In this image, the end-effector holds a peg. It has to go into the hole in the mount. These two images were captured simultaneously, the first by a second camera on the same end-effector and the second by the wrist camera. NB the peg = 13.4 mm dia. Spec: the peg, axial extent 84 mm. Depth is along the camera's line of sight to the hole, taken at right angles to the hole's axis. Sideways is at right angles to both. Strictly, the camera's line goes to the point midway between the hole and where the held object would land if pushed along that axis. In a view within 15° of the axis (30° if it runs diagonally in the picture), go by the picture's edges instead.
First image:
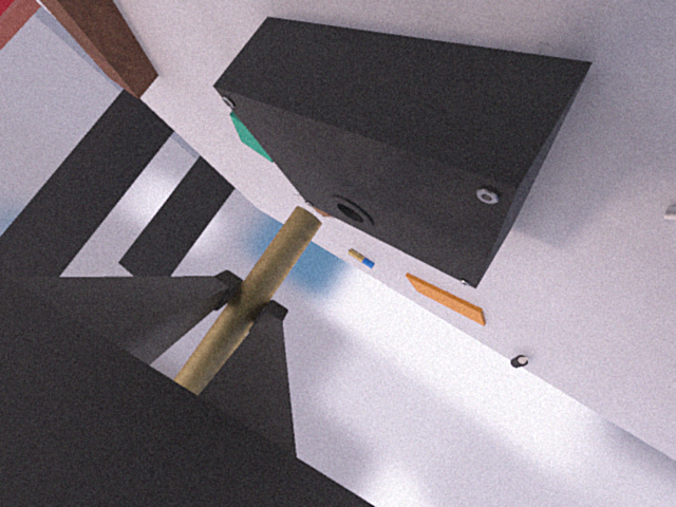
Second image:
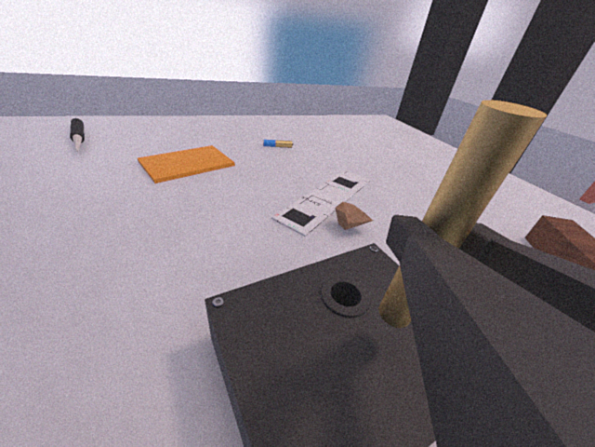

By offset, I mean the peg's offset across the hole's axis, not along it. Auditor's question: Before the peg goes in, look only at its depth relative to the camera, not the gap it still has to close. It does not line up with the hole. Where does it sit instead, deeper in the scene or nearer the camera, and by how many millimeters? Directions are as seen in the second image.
Nearer the camera, 13.5 mm

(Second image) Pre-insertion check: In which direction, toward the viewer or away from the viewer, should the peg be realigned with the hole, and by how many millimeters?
Away from the viewer, 13.5 mm

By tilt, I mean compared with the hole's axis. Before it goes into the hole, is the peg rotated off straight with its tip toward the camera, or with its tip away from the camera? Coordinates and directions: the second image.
It's rotated with its tip away from the camera.

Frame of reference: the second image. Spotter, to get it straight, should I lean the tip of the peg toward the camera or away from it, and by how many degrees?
Toward the camera, 2°

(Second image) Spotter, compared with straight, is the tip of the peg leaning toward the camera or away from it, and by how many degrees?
Away from the camera, 2°

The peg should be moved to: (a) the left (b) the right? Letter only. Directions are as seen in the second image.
a

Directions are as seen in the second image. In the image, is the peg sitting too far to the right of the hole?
Yes

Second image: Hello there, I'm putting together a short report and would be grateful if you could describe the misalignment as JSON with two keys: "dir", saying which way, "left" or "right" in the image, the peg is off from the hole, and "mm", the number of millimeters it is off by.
{"dir": "right", "mm": 23.5}
